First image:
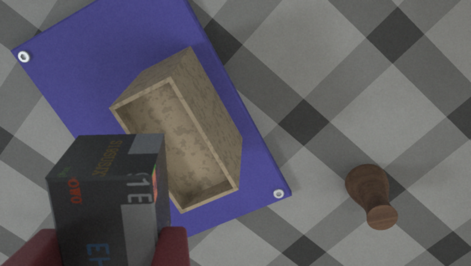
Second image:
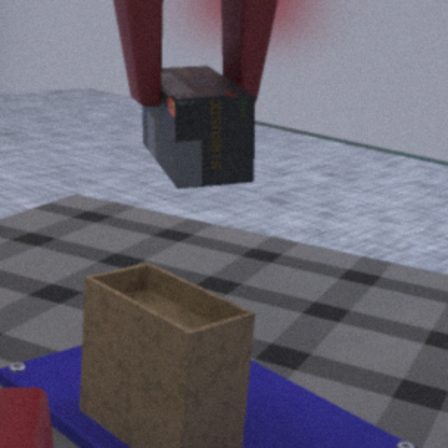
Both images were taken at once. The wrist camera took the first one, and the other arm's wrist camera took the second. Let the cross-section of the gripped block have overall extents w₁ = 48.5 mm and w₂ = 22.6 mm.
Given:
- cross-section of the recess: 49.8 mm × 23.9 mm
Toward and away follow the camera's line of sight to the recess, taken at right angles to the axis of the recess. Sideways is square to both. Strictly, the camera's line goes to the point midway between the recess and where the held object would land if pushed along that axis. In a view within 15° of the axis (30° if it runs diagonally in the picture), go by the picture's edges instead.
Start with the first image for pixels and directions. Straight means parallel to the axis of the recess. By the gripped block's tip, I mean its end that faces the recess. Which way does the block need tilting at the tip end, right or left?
Right

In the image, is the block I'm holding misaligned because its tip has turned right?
No

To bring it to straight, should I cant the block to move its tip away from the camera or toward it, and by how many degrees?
Tip toward the camera, 4.7°

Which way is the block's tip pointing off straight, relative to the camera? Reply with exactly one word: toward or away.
away

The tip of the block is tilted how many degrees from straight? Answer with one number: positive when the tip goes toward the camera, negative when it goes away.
-4.7°

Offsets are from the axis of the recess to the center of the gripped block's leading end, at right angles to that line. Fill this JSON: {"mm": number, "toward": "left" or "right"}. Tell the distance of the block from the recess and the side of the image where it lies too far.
{"mm": 5.7, "toward": "left"}

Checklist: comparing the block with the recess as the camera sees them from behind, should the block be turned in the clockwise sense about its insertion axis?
No
